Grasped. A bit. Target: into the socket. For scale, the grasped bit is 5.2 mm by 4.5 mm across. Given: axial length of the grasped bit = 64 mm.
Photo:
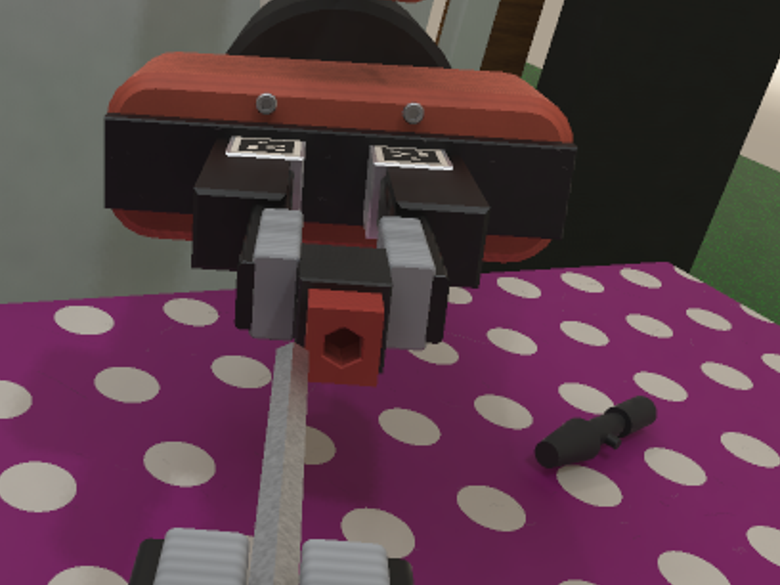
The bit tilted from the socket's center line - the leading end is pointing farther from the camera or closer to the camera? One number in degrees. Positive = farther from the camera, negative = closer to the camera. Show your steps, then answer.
If it were straight, the bit would be seen about 25° from end-on
It's seen about 25° from end-on
Its back end leans 25 - 25 = 0°
=> 0

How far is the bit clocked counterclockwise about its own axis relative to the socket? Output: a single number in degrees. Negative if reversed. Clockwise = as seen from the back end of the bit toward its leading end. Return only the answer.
0

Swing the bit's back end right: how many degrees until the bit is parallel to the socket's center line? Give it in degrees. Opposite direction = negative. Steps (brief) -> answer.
Leading end at [292, 357]
30 mm back along its center line: [282, 472]
If it were straight, that would be at [284, 473]
The difference has a component of 1.8 px left
At about 9.04 px/mm, that's 1.8 / 9.04 = 0.2 mm
Its back end leans asin(0.2 / 30) = 0° that way
=> 0
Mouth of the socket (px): [343, 347]
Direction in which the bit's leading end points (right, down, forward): [0.07, -0.34, 0.94]
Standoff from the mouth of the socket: 2.6 mm
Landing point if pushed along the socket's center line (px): [292, 350]
